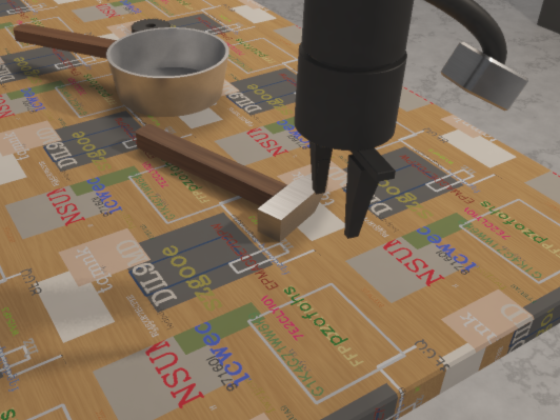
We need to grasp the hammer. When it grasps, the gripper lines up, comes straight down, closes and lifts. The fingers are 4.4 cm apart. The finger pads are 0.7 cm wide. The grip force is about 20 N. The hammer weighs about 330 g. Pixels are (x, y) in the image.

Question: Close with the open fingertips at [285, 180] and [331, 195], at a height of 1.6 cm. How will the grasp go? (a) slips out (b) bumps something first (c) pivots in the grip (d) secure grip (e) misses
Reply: d
